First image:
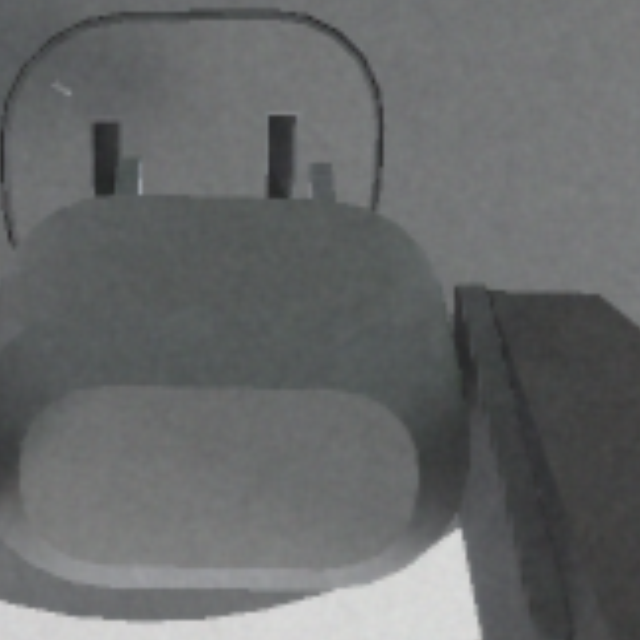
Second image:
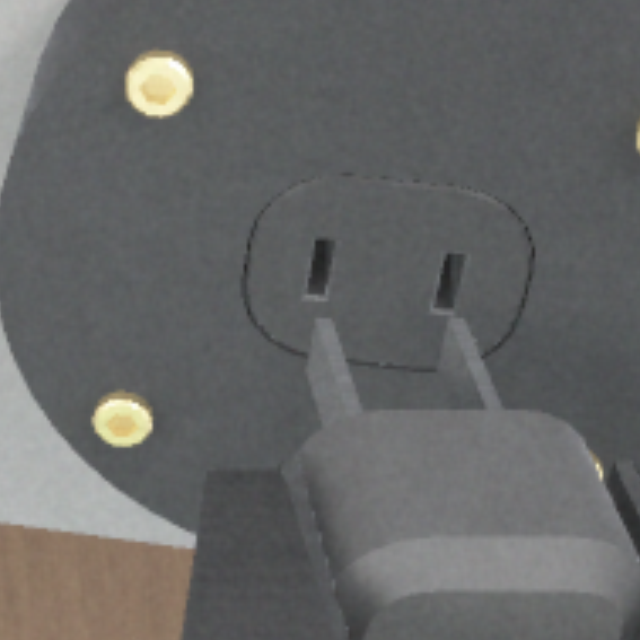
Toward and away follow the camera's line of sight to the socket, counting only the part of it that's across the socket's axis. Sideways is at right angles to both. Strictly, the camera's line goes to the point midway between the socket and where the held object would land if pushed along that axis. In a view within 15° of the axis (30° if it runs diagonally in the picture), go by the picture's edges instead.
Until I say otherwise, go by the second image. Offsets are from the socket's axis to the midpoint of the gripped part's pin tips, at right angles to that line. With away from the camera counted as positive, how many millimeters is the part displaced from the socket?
1 mm

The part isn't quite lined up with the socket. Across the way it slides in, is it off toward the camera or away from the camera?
away

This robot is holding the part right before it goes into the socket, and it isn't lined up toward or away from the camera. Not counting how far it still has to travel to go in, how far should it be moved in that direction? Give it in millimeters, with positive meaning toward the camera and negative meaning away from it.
+1 mm

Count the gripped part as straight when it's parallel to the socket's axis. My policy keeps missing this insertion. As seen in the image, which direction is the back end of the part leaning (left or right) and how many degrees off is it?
Right, 12 degrees

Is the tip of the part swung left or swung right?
It's swung left.
